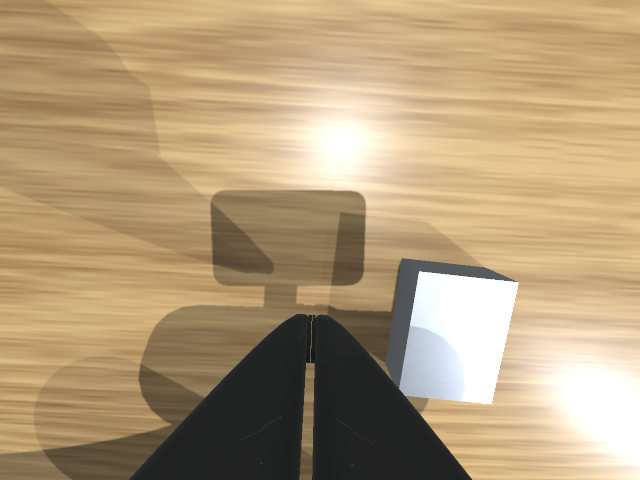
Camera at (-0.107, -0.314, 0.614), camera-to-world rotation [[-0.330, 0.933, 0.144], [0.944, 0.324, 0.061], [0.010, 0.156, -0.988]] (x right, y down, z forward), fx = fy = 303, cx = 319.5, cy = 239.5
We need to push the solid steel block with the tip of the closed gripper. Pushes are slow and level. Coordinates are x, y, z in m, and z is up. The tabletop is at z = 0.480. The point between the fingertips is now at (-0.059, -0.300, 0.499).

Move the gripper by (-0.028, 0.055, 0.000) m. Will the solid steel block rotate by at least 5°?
Yes

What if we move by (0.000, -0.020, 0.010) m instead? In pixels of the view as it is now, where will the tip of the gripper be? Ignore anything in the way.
(259, 313)

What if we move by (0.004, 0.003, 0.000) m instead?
(315, 331)

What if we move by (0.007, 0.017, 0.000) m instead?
(345, 347)
